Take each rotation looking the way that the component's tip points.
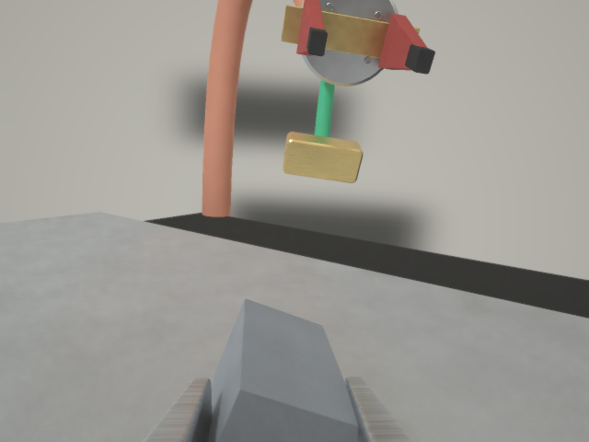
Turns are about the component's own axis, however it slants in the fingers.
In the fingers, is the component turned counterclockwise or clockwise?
Clockwise

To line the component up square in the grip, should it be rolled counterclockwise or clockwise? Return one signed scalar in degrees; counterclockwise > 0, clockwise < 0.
+22

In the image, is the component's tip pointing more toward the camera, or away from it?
Away
